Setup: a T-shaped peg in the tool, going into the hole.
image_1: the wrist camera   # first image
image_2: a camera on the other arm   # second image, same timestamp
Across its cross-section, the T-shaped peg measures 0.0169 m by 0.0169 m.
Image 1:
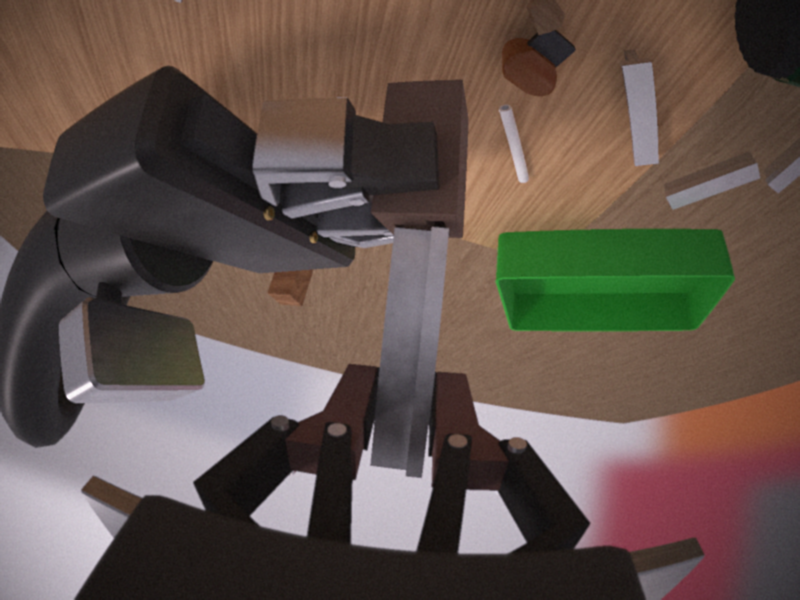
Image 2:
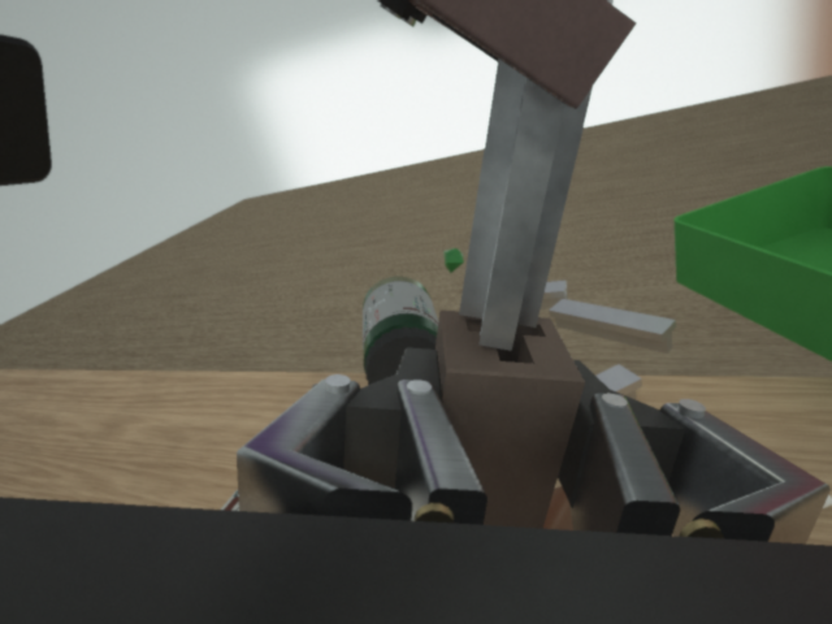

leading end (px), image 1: (421,232)
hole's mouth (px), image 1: (421,227)
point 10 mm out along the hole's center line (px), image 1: (418,257)
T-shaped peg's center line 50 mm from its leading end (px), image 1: (405,387)
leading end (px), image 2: (496,327)
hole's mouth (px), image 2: (509,340)
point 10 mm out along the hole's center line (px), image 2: (517,298)
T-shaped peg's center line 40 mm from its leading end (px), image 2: (535,129)
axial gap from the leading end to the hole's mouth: 2.5 mm
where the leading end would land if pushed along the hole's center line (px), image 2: (494,337)
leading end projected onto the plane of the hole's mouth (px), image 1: (421,225)

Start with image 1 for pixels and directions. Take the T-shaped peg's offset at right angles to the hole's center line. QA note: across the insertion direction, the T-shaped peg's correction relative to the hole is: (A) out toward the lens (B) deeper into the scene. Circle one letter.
B

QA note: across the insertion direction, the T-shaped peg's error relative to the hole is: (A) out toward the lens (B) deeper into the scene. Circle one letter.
A

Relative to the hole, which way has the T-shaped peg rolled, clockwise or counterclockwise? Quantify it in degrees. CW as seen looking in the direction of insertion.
clockwise, 10 degrees

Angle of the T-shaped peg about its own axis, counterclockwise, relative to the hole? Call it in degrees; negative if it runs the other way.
-10

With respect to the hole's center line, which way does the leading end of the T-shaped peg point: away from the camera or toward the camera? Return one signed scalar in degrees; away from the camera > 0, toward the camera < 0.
-1
